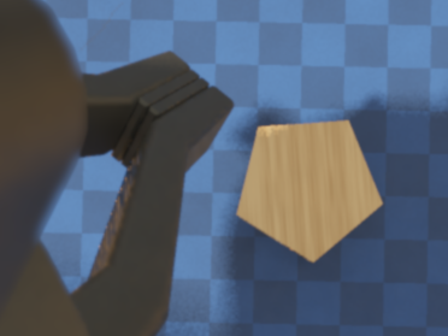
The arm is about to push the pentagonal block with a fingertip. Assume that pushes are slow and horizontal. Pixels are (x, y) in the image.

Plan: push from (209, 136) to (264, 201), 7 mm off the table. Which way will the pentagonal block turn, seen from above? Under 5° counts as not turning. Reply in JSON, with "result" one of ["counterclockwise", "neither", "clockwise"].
{"result": "counterclockwise"}
